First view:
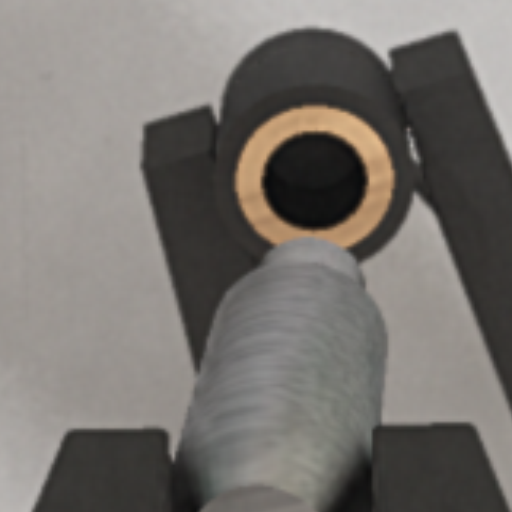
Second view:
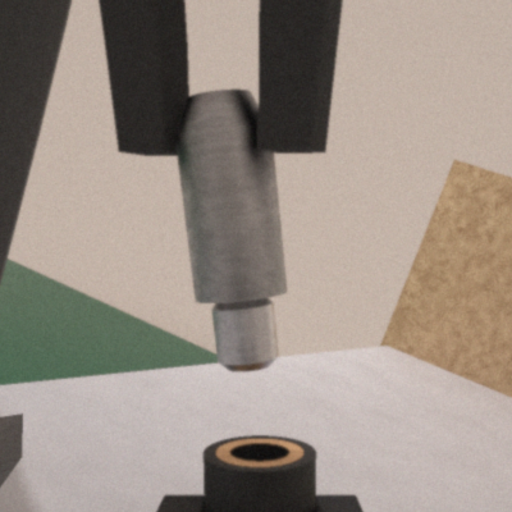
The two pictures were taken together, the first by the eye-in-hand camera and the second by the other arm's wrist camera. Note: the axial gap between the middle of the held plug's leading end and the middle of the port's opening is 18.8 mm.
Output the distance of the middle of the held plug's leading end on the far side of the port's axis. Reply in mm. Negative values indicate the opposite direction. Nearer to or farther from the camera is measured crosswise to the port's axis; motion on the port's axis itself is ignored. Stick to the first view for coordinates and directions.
+4
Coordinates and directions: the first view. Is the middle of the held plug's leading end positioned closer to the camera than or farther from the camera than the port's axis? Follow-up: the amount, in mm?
farther, 4 mm
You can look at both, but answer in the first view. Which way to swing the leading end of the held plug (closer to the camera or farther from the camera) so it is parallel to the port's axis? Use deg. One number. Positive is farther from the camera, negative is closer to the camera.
+1
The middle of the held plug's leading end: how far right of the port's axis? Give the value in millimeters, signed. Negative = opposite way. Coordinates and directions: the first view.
-1
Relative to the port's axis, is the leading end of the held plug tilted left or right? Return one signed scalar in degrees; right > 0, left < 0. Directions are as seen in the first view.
+6
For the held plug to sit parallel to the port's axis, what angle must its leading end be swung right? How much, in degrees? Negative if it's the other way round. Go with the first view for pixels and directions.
-6
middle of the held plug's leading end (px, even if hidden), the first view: [311, 281]
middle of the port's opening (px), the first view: [314, 181]
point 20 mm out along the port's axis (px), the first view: [318, 248]
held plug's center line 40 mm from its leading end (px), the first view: [273, 478]
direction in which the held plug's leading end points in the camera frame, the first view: [0.08, -0.35, 0.93]
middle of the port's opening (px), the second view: [259, 452]
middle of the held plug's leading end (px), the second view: [249, 367]
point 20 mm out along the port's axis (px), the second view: [259, 357]
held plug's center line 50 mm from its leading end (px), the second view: [219, 98]
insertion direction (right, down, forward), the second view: [0.00, 0.97, 0.23]
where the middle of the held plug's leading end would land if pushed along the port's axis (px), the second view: [249, 458]
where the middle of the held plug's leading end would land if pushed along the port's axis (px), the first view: [308, 216]
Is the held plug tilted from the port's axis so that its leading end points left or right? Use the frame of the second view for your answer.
right
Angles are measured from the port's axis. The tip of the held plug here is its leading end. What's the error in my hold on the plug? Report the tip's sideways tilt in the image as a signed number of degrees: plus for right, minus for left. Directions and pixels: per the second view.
6°
